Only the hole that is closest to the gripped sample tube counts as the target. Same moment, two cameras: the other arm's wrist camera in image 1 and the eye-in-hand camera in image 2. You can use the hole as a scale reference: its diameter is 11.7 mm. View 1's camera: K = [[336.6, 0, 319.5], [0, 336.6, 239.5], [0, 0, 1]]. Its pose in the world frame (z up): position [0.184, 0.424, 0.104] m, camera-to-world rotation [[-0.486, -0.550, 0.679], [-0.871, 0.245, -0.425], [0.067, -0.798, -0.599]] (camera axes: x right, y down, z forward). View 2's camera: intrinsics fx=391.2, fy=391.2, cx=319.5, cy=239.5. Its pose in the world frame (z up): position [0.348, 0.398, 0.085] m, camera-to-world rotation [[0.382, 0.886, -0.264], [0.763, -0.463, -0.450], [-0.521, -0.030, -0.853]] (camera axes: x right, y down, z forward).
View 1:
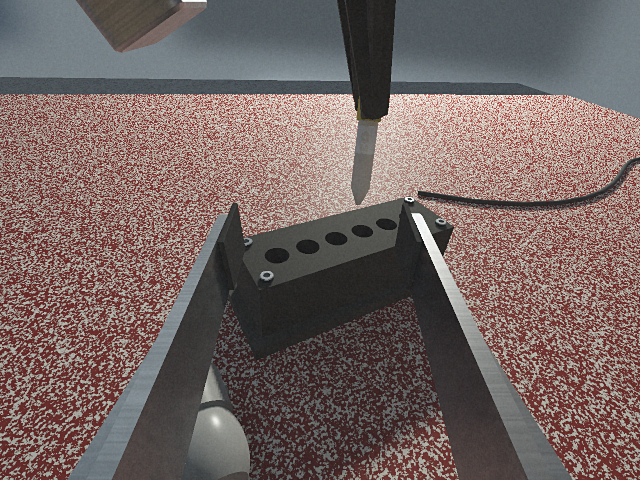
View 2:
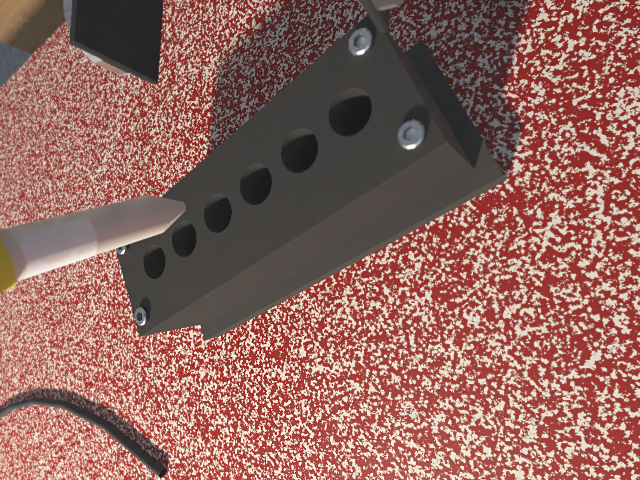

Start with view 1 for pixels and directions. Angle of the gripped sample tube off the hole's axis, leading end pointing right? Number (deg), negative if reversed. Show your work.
Leading end at (358, 204)
30 mm back along its center line: (365, 143)
If it were straight, that would be at (367, 147)
The difference has a component of 2.4 px left
At about 2.15 px/mm, that's 2.4 / 2.15 = 1.1 mm
Its rear end leans asin(1.1 / 30) = 2° that way, so its leading end points right
So: 2
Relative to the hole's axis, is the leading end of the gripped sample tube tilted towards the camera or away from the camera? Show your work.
If it were straight, the gripped sample tube would be seen about 60° from end-on
It's seen about 79° from end-on
Its rear end leans 79 - 60 = 19° away from the camera, so its leading end points towards the camera
So: towards
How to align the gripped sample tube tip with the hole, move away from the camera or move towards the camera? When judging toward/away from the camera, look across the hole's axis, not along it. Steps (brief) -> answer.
View 1: leading end at (358, 204), hole at (362, 231)
View 2: leading end at (182, 206), hole at (217, 213)
Let g be the gap along the axis, d the offset away from view 1's camera, and s the offset to the right in view 1
s ≈ -4.4 mm
In view 1 it looks 12.8 mm out along the axis: 0.83 g + 0.56 d + 0.01 s = 12.8
In view 2 it looks -0.7 mm across the axis (down is positive): 1.0 d - 0.09 s = -0.7
Solving: g = 16.2 mm, d = -1.1 mm
So: away
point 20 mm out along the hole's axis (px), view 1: (368, 198)
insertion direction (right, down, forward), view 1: [-0.07, 0.80, 0.60]
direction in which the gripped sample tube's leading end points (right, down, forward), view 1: [-0.09, 0.95, 0.31]
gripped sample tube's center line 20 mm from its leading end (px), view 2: (108, 227)
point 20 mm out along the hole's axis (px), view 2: (159, 206)
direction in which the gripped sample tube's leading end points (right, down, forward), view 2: [0.53, -0.29, 0.80]
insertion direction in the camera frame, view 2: [0.52, 0.03, 0.85]
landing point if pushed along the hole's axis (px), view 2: (228, 212)
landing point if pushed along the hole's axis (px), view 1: (353, 230)
